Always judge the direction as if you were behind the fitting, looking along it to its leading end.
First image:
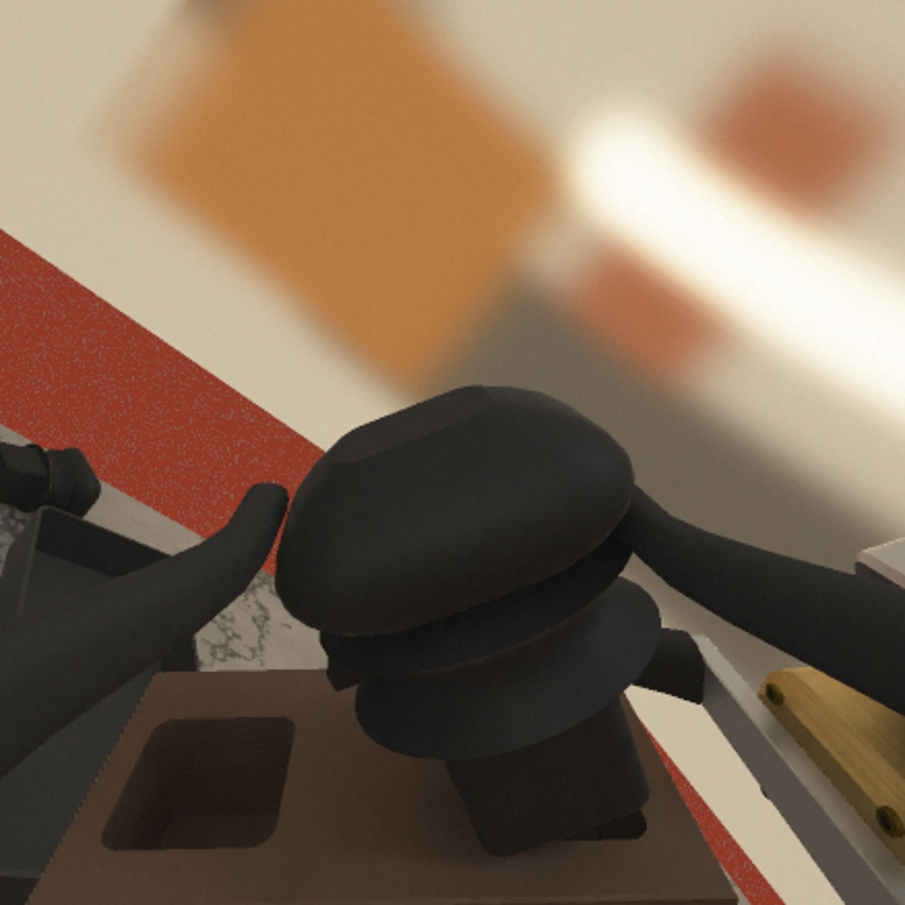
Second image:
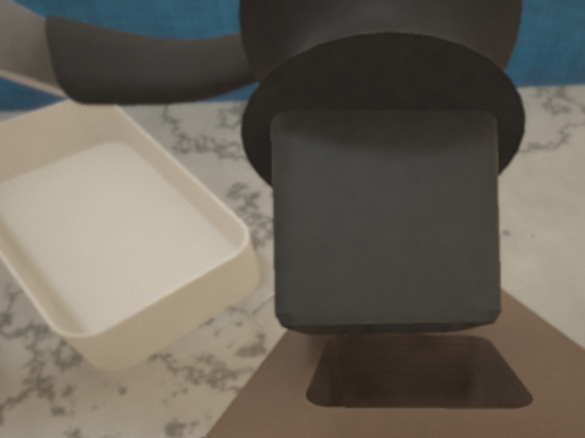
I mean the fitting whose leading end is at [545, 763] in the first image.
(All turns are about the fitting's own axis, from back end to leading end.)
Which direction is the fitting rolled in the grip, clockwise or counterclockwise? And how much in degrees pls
counterclockwise, 3°
